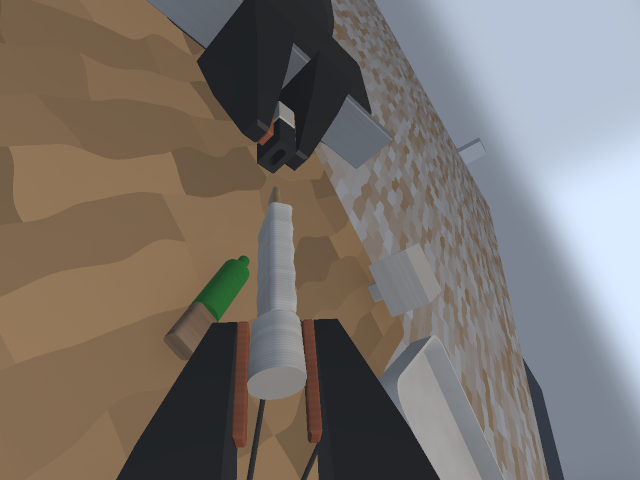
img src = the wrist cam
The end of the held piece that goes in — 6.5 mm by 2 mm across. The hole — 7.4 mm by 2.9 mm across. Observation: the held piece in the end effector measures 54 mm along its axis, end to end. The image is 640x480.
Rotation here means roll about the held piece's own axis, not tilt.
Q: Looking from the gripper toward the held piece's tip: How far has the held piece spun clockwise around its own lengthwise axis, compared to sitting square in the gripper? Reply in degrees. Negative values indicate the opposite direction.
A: 16
